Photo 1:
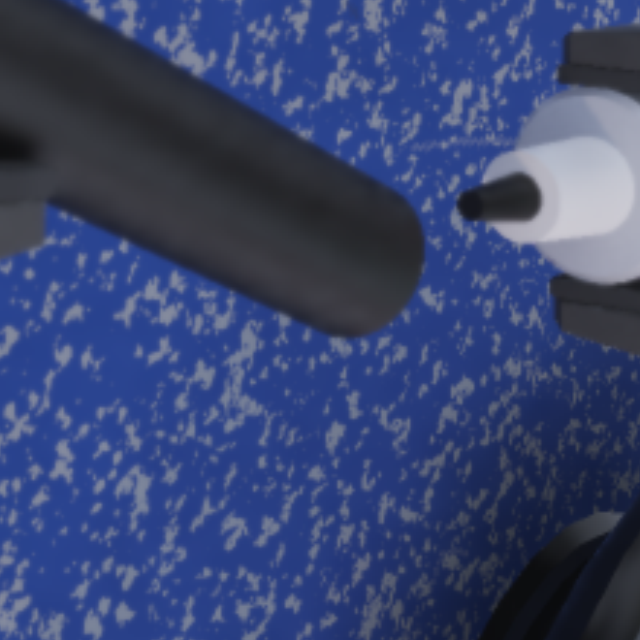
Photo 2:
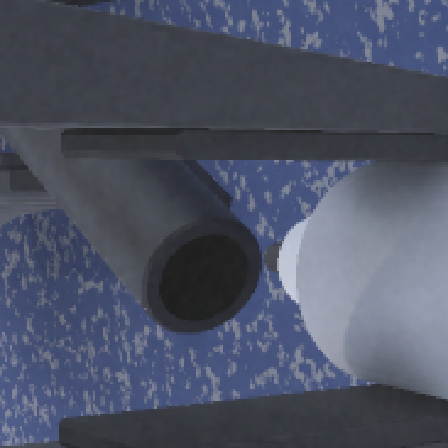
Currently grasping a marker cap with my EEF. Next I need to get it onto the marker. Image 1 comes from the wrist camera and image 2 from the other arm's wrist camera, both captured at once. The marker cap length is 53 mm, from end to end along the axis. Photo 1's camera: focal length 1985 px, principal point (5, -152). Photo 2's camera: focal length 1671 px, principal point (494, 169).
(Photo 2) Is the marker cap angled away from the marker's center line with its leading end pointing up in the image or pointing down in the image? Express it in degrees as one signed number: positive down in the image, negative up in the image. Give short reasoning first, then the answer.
Leading end at (204, 278)
20 mm back along its center line: (109, 172)
If it were straight, that would be at (104, 262)
The difference has a component of 89.2 px up in the image
At about 11.65 px/mm, that's 89.2 / 11.65 = 7.7 mm
Its tail end leans asin(7.7 / 20) = 23° that way, so its leading end points down in the image
Final answer: 23
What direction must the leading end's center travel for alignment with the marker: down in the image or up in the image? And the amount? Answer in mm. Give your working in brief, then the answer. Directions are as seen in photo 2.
Leading end at (204, 278), marker at (277, 257)
Gap along the axis ≈ 12.1 mm
Pushed straight on, it lands at (278, 289)
Its miss has a component of 31.9 px down in the image
Scale that way ≈ 14.17 px/mm
Offset = 31.9 / 14.17 = 2.3 mm
Final answer: up, 2.3 mm
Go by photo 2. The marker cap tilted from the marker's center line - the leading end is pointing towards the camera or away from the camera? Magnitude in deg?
away, 4°
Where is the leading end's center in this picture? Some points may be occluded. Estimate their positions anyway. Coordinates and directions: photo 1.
(357, 260)
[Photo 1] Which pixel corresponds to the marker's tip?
(470, 205)
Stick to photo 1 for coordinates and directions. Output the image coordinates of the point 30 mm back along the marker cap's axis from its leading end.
(54, 102)
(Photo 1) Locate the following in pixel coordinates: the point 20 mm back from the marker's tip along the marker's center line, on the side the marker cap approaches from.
(280, 237)
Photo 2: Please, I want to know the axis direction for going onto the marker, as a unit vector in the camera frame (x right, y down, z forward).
[0.58, 0.01, -0.82]
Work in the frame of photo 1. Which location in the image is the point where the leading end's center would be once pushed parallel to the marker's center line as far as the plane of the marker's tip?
(467, 239)
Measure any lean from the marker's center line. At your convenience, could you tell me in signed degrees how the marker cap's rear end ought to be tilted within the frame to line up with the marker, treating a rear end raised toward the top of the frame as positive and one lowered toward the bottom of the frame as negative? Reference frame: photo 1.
-22°
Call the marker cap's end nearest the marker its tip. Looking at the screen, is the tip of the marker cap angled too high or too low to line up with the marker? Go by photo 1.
Too low
